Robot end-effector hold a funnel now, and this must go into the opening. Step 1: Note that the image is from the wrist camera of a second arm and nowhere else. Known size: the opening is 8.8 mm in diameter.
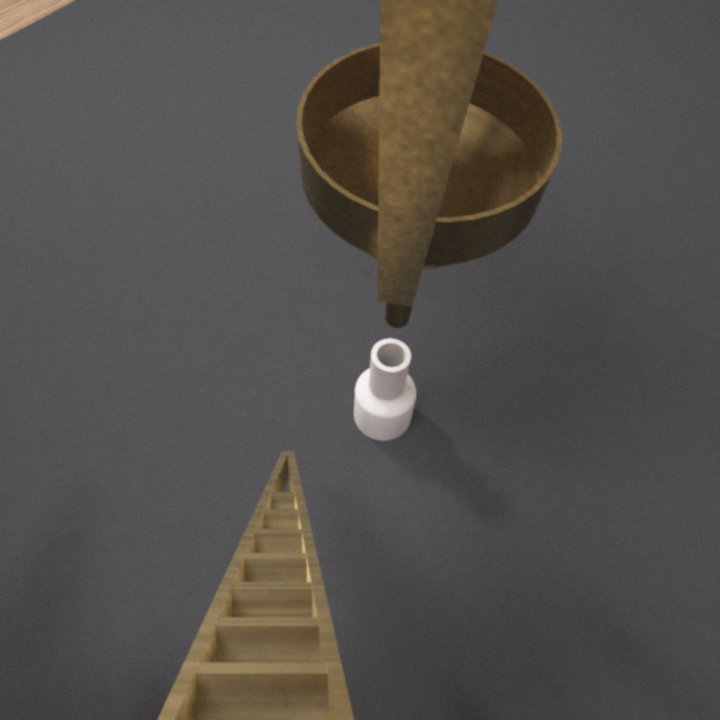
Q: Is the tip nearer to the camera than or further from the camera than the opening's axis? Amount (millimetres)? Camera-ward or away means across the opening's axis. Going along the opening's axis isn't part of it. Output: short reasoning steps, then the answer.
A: Tip at (397, 317), opening at (391, 354)
Gap along the axis ≈ 29.0 mm
Pushed straight in, it lands at (388, 377)
Its miss has a component of 22.7 px nearer to the camera
Scale that way ≈ 2.83 px/mm
Offset = 22.7 / 2.83 = 8.0 mm
Answer: nearer, 8.0 mm

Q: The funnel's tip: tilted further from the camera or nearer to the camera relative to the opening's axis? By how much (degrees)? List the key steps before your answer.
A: If it were straight, the funnel would be seen about 37° from end-on
It's seen about 32° from end-on
Its tail end leans 37 - 32 = 5° nearer to the camera, so its tip points further from the camera
Answer: further, 5°

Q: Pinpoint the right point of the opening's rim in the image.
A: (405, 357)

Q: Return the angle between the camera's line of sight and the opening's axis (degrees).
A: 34°

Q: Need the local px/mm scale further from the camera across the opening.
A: 2.8

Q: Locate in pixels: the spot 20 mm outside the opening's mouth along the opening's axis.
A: (397, 314)

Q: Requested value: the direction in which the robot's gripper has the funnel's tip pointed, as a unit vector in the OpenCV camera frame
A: [-0.03, 0.47, 0.88]

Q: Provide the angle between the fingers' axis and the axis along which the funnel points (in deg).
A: 0°

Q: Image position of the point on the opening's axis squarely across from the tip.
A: (400, 293)
